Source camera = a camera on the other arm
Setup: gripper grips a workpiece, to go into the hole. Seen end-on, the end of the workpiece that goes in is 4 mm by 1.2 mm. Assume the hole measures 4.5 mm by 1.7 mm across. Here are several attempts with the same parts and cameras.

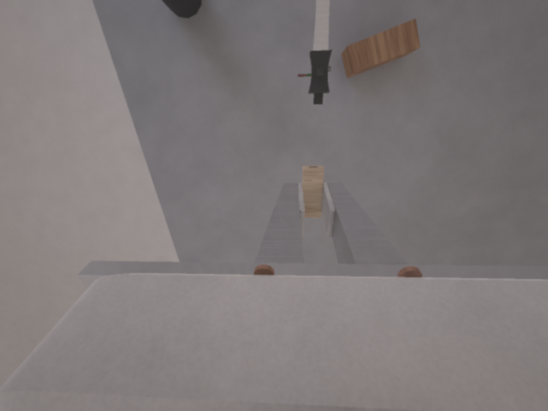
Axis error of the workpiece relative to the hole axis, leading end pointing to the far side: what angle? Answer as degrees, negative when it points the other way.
0
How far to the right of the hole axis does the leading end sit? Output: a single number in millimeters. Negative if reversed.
0.9
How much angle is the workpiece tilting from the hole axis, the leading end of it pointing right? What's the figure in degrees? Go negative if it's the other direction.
0
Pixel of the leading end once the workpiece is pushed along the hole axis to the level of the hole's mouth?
(315, 165)

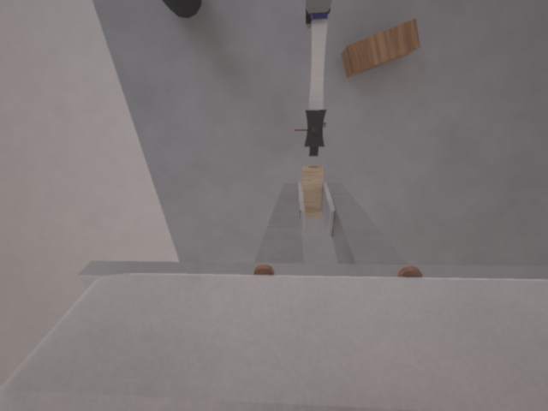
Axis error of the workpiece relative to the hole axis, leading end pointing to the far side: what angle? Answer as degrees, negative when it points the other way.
0
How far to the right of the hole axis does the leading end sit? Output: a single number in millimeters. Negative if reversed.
0.0
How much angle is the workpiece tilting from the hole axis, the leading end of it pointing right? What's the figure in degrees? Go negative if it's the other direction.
0
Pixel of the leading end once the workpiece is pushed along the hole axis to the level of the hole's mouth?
(313, 166)

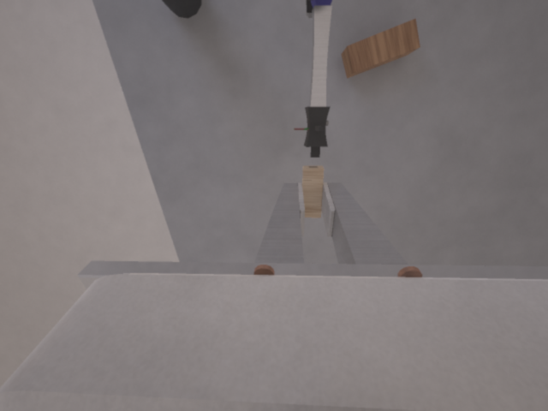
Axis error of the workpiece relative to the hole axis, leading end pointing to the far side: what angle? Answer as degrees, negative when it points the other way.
0
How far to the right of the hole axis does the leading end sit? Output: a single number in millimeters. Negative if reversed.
0.6
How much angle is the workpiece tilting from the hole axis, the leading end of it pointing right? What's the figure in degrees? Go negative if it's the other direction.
0
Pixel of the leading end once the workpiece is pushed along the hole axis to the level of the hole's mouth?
(314, 170)

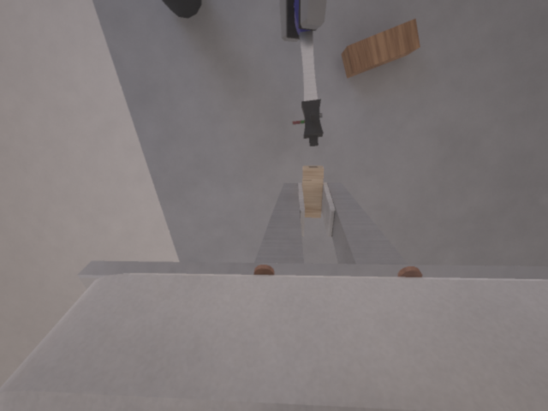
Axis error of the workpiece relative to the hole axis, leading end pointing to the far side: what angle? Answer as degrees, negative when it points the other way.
-20
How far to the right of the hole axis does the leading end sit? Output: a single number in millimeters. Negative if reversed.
0.0
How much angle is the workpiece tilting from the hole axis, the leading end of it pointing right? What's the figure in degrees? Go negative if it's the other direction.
6
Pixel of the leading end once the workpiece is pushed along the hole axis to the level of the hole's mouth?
(313, 166)

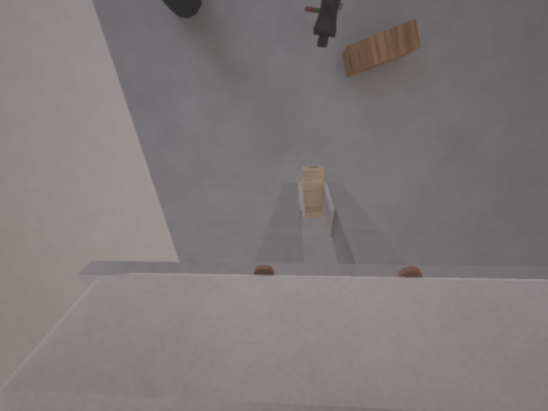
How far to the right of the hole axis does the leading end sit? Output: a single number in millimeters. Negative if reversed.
1.3
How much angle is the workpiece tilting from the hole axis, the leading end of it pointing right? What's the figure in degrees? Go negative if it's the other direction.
-10
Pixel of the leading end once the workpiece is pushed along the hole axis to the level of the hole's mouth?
(315, 166)

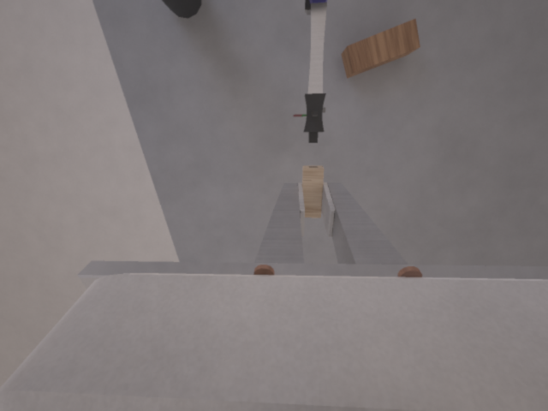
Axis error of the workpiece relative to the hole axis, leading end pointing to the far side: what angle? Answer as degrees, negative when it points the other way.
-4
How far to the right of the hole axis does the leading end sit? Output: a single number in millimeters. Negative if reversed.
-0.5
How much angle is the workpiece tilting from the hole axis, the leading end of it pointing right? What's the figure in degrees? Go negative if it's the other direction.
0
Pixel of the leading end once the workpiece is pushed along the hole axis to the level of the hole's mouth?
(311, 167)

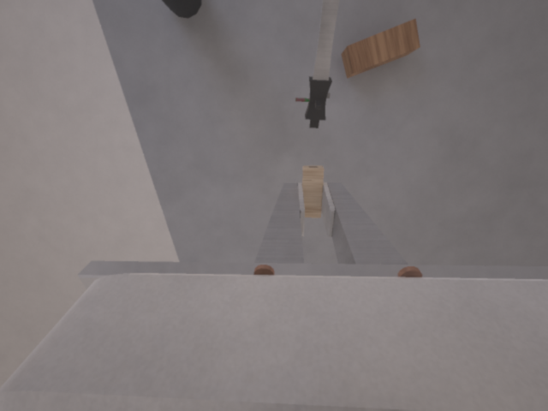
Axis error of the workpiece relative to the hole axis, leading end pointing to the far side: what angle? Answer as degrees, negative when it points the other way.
21
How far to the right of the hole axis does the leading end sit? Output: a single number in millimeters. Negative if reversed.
-0.5
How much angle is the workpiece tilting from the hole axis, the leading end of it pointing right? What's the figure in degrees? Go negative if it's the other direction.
-5
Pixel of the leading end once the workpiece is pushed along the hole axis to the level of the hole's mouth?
(312, 166)

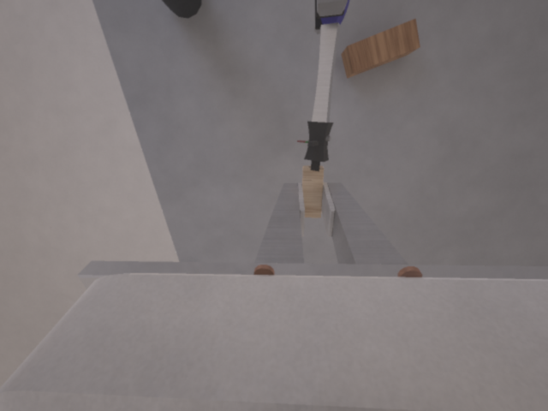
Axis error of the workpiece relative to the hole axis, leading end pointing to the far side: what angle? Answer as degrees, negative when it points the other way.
0
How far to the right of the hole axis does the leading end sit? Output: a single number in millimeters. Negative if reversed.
1.0
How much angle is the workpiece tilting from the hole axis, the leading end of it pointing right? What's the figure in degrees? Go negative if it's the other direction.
-3
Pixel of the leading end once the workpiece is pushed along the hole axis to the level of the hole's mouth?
(315, 171)
